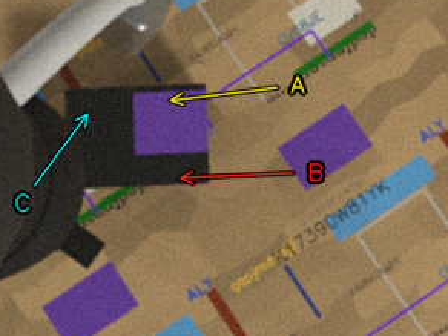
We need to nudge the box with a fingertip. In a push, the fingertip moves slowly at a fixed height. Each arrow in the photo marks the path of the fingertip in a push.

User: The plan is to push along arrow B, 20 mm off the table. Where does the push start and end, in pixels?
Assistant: From (293, 173) to (180, 178)

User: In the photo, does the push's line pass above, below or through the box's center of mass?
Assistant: Below it

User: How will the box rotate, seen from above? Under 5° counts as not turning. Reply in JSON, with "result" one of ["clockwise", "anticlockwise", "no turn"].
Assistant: {"result": "clockwise"}
